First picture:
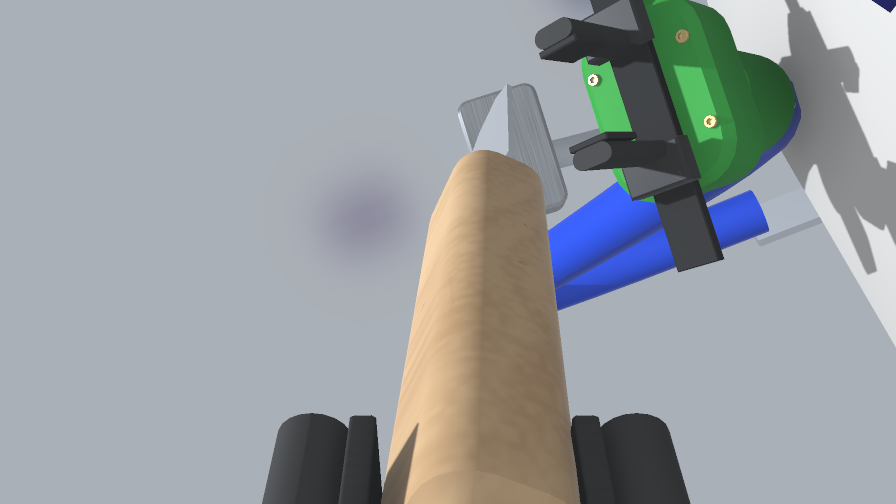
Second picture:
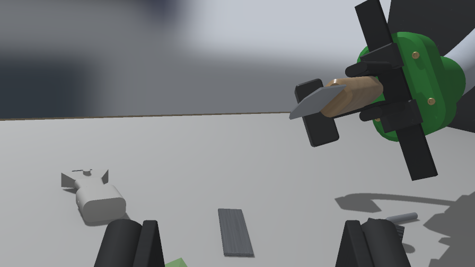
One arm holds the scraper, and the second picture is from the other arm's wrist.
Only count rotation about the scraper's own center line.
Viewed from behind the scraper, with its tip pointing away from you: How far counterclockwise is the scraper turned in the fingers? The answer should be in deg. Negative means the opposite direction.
-23
